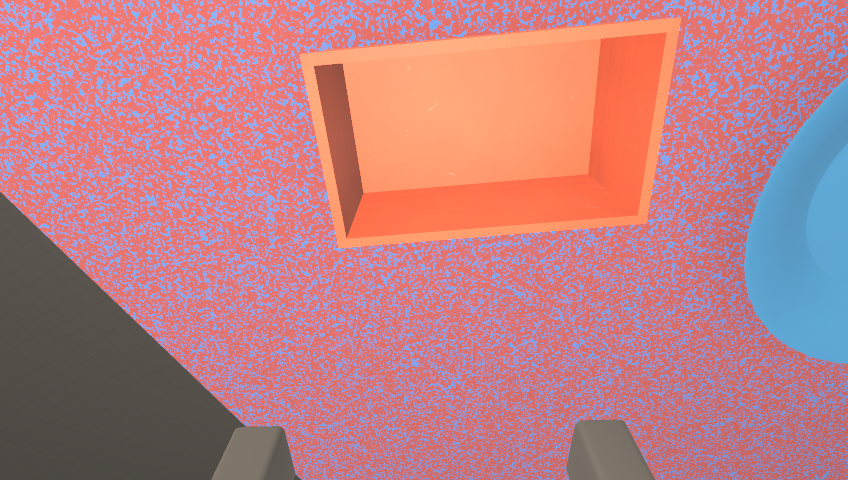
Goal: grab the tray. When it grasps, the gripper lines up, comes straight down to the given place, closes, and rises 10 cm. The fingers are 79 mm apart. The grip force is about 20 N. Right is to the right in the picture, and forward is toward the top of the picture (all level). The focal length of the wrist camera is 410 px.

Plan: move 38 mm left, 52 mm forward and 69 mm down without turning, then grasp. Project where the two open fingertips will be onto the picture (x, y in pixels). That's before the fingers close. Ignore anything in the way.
(222, 195) and (431, 191)

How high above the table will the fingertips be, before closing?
60 mm

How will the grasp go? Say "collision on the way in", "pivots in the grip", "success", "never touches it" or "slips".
never touches it

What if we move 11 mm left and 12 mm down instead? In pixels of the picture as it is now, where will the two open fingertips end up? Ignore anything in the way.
(267, 416) and (523, 411)

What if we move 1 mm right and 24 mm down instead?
(314, 385) and (548, 380)
